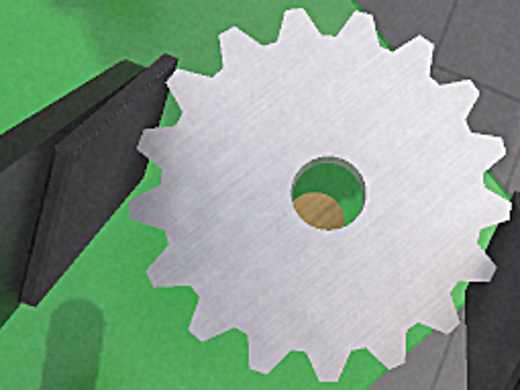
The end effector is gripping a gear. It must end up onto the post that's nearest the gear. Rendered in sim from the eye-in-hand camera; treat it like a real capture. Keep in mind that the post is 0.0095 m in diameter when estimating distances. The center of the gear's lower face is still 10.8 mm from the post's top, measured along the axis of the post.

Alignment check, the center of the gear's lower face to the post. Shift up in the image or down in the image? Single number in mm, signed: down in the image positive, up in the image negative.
4.0

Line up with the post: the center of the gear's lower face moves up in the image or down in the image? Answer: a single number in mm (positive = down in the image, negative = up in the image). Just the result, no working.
4.0

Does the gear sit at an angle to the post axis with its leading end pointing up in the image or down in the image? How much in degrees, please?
Down, 3 degrees

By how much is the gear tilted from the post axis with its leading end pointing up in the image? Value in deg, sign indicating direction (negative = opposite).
-3

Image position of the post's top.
(314, 221)

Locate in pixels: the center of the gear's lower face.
(327, 197)

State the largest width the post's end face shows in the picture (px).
60 px

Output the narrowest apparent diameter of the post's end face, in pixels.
58 px

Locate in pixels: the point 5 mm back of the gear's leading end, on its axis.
(328, 195)

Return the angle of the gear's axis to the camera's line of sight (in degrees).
3 degrees

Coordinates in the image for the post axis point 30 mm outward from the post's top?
(317, 228)

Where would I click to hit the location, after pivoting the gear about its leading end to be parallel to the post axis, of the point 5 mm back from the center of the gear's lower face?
(328, 197)

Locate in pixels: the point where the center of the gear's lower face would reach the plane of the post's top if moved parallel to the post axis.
(325, 197)
